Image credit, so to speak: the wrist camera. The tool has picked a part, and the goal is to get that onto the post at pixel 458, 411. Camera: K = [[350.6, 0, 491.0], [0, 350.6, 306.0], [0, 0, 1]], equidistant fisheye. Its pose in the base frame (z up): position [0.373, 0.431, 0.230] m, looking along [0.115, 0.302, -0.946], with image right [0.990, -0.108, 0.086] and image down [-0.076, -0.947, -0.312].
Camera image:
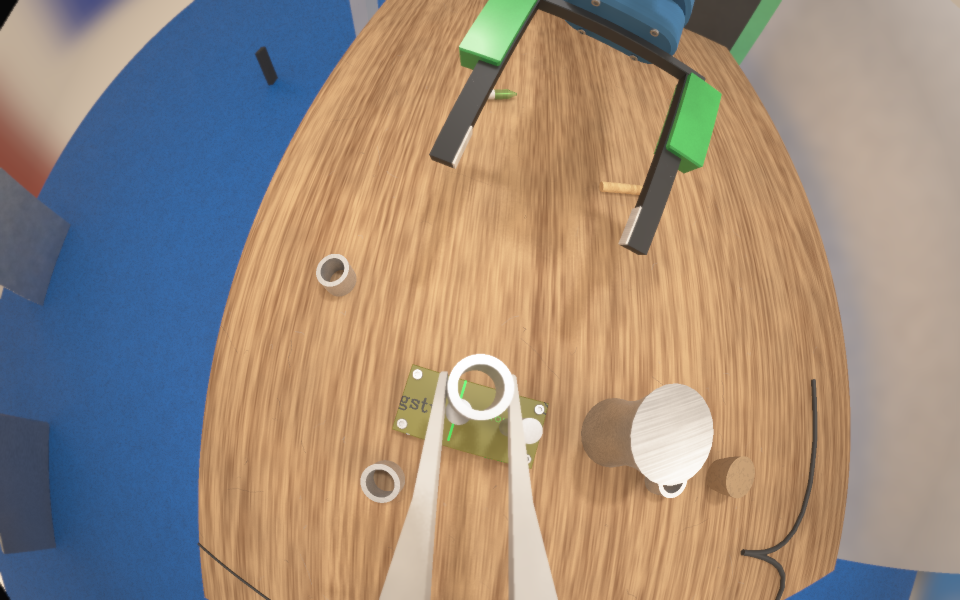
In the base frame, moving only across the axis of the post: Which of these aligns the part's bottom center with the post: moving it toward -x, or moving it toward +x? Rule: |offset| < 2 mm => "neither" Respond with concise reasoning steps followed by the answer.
Move to the right ≈ -6.8 mm, along [0.99, -0.11, 0.00]
Move toward the bottom of the picture ≈ 8.8 mm, along [-0.11, -0.99, 0.00]
x: -6.8 × 0.99 + 8.8 × -0.11 = -7.7 mm
So: -x
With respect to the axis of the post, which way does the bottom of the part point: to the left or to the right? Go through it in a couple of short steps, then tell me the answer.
Bottom at (475, 391)
10 mm back along its center line: (478, 389)
If it were straight, that would be at (476, 389)
The difference has a component of 1.9 px to the right
At about 2.54 px/mm, that's 1.9 / 2.54 = 0.7 mm
Its tail end leans asin(0.7 / 10) = 4° that way, so its bottom points to the left
So: left
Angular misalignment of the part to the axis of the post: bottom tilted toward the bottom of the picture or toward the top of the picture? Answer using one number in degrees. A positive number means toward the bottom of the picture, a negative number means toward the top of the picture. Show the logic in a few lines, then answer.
Bottom at (475, 391)
10 mm back along its center line: (478, 389)
If it were straight, that would be at (476, 389)
The difference has a component of 0.0 px toward the top of the picture
At about 2.51 px/mm, that's 0.0 / 2.51 = 0.0 mm
Its tail end leans asin(0.0 / 10) = 0° that way
So: 0
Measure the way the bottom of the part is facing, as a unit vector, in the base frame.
[-0.08, 0.01, -1.00]
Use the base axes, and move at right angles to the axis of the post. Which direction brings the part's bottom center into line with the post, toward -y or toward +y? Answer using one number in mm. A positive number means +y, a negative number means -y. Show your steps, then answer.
Move to the right ≈ -6.8 mm, along [0.99, -0.11, 0.00]
Move toward the bottom of the picture ≈ 8.8 mm, along [-0.11, -0.99, 0.00]
y: -6.8 × -0.11 + 8.8 × -0.99 = -8.0 mm
So: -8.0
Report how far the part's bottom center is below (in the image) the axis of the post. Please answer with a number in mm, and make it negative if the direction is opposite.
-8.8
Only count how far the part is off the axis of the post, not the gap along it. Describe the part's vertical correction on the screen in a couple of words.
Move it down
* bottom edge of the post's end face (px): (458, 424)
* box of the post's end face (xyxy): [445, 398, 472, 424]
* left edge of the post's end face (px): (445, 411)
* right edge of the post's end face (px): (472, 411)
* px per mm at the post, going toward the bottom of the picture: 2.3
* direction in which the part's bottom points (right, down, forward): [-0.16, 0.31, 0.94]
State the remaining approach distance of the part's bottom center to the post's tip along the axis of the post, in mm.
Unclear when looking along the axis: roughly 0 to 4 mm. A look from the side would settle it.
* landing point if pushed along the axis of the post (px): (474, 391)
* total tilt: 4 degrees
